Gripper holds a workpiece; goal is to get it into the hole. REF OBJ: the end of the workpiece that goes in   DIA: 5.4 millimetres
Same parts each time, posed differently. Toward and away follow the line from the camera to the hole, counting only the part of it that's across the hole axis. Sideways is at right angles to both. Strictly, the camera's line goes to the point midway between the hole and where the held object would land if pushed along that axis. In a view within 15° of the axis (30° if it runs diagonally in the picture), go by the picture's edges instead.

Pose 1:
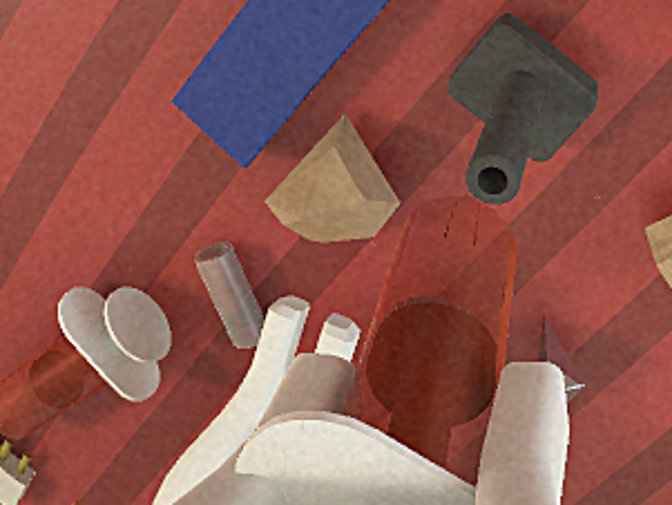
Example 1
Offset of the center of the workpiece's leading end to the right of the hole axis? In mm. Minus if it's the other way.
-2.8
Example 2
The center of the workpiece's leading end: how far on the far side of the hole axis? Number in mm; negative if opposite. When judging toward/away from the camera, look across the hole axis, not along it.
2.5
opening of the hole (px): [492, 181]

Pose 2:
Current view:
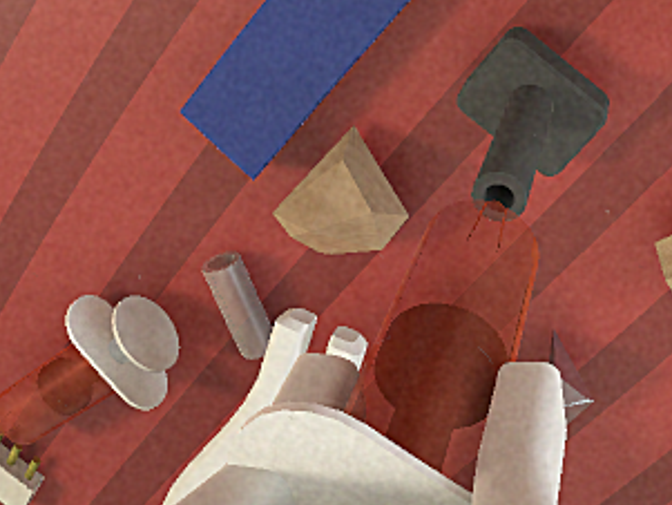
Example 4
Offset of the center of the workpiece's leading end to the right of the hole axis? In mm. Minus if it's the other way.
0.0
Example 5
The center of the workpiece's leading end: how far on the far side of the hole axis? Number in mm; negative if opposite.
0.0
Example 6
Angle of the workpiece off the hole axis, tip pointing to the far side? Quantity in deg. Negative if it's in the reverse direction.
0
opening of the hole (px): [498, 198]

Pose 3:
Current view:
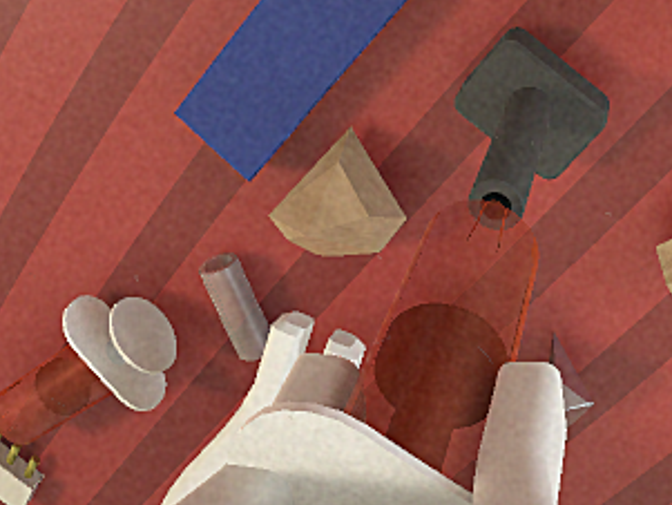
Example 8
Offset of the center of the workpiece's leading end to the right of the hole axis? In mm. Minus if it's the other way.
0.1
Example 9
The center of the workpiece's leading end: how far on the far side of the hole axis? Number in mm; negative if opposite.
0.1
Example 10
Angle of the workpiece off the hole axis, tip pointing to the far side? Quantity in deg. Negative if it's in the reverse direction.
1
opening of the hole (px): [495, 206]

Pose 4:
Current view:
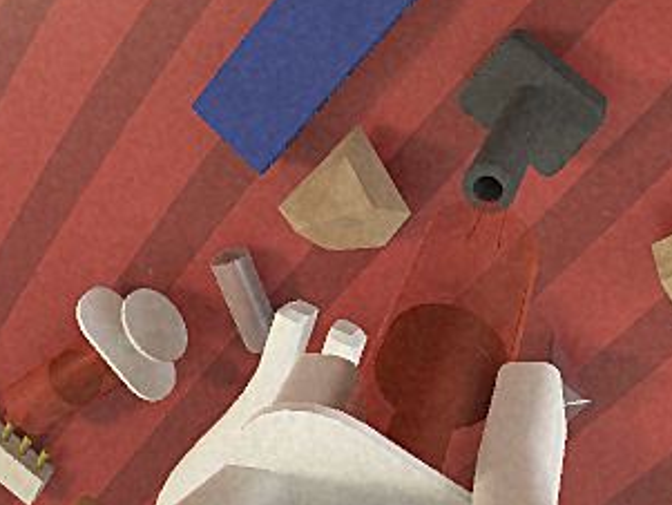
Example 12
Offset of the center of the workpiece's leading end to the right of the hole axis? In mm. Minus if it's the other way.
2.7
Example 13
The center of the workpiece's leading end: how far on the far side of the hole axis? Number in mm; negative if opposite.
-1.5
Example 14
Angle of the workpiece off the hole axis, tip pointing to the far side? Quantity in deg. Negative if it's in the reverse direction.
0
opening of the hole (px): [488, 189]

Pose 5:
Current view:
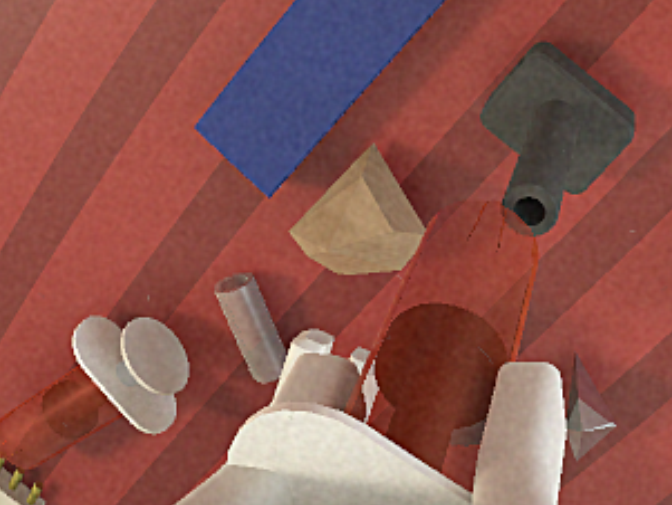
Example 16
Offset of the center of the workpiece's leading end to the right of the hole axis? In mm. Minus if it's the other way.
-5.9
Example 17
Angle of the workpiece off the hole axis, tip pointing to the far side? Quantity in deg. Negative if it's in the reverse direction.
-2
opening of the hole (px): [529, 211]

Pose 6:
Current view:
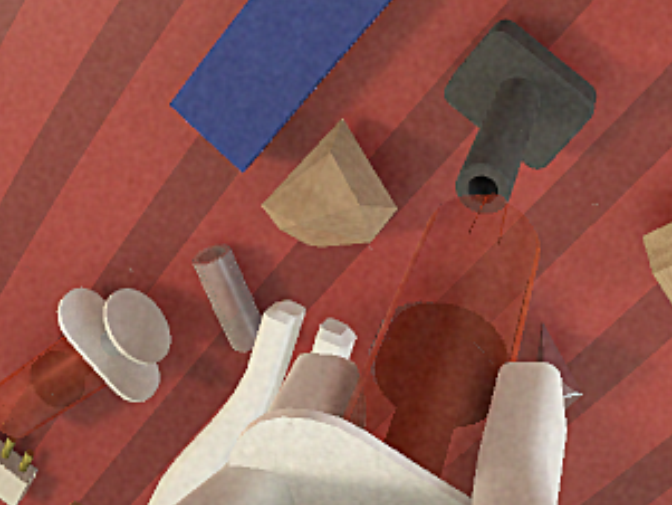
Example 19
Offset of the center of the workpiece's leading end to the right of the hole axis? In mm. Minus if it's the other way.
3.0
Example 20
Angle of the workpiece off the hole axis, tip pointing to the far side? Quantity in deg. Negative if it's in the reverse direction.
-1
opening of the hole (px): [482, 189]

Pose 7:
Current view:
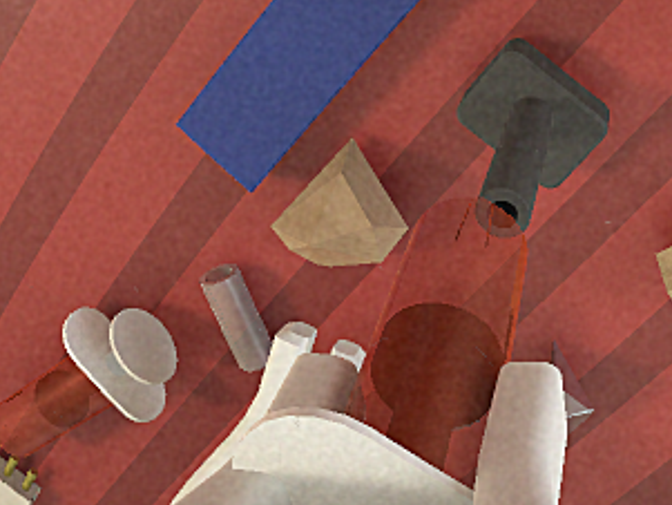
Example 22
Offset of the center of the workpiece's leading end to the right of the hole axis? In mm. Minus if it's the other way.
-4.0
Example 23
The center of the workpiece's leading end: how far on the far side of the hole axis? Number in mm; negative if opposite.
-1.6
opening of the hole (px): [502, 214]

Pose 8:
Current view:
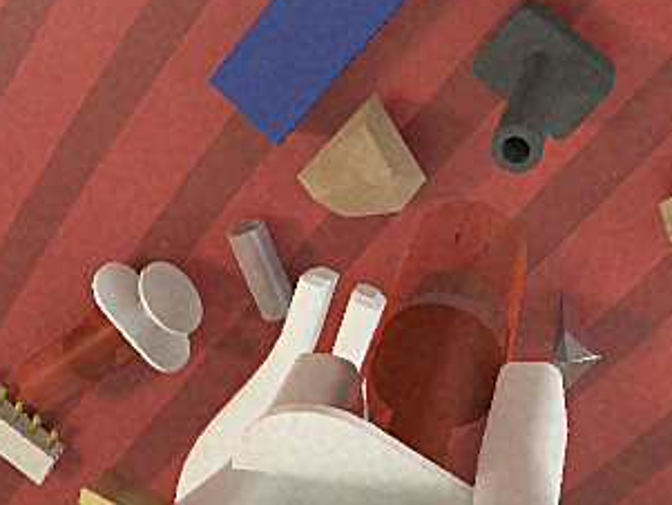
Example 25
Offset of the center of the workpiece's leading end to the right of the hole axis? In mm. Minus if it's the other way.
-2.3
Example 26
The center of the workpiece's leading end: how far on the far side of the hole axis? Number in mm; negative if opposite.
3.7
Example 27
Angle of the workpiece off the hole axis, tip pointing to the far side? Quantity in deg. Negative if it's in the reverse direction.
1
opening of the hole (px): [515, 150]
